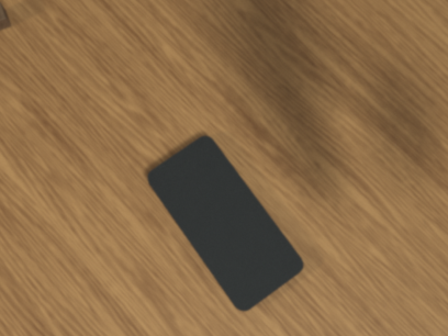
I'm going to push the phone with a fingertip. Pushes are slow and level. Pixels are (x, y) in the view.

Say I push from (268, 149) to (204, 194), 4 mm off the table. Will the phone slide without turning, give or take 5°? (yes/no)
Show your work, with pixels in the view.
In the view, it goes mostly left.
The center of mass is at (223, 220).
The push's line passes above the center of mass.
Pushing left, above the center of mass, turns it counterclockwise.
Answer: no
